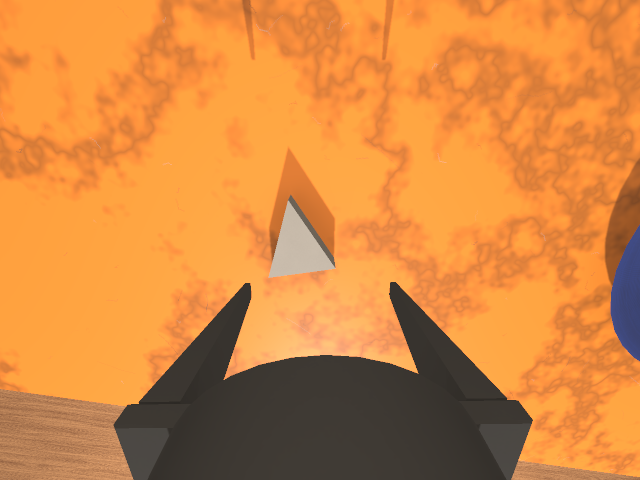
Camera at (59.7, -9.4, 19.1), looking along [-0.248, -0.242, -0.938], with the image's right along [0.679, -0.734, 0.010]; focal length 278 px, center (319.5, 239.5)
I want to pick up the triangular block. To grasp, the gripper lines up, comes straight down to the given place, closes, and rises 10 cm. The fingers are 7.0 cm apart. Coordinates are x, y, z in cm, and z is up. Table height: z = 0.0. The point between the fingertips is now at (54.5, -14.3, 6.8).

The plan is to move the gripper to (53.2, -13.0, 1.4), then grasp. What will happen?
It's held firmly, and lifts cleanly.

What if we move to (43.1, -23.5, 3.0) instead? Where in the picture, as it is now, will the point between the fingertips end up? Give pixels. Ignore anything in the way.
(306, 422)

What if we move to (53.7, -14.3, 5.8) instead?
(310, 288)

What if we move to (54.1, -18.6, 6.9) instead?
(373, 341)

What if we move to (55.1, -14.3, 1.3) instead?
(325, 242)
